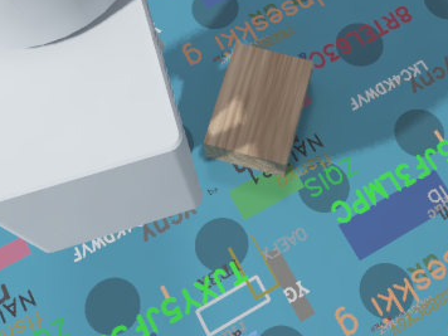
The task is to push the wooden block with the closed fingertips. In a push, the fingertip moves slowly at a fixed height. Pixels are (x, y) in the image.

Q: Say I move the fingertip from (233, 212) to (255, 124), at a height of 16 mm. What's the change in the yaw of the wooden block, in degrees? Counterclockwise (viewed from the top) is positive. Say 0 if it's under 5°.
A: 0

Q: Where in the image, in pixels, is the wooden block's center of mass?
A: (259, 109)

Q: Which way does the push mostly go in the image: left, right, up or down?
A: up
